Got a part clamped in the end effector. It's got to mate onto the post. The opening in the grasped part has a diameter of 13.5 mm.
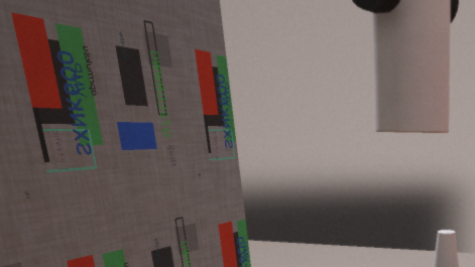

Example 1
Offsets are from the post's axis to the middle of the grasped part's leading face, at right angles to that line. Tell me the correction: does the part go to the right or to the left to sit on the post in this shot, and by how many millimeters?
To the right, 7.3 millimeters

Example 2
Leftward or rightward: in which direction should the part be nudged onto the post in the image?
Rightward

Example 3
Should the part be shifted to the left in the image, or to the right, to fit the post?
It should be shifted to the right.

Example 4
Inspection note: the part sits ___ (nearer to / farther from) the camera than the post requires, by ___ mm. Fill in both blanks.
Farther from, 6.4 mm
